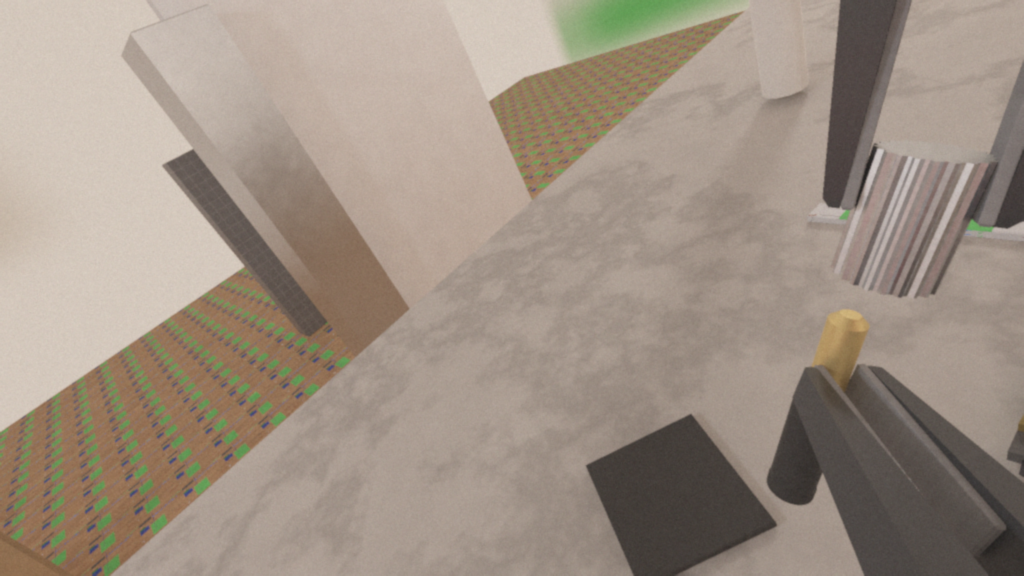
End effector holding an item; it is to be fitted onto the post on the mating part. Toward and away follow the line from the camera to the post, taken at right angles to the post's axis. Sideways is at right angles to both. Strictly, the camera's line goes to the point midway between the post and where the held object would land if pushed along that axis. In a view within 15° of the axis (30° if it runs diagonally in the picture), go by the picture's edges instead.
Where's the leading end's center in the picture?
x=881, y=276
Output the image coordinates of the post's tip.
x=850, y=314
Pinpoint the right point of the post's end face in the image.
x=861, y=317
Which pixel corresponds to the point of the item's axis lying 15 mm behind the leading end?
x=915, y=195
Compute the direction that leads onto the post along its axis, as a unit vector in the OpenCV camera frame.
[0.04, 0.87, 0.49]
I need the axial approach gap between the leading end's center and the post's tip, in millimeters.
16.6 mm
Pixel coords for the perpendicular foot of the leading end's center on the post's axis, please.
x=875, y=244
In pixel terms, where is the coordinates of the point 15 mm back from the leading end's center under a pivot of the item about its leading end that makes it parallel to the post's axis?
x=911, y=195
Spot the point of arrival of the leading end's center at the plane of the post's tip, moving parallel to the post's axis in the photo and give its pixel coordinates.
x=853, y=351
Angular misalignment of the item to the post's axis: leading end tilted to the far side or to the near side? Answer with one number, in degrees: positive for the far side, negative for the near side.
-2
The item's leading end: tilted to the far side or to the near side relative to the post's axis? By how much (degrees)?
near side, 2°
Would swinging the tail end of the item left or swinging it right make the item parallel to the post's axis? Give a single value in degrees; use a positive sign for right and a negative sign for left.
-1
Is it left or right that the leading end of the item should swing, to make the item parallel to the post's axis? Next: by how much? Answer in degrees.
right, 1°
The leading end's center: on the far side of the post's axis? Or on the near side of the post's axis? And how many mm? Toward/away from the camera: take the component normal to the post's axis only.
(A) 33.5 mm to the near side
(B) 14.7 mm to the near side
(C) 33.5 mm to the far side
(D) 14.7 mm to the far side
B
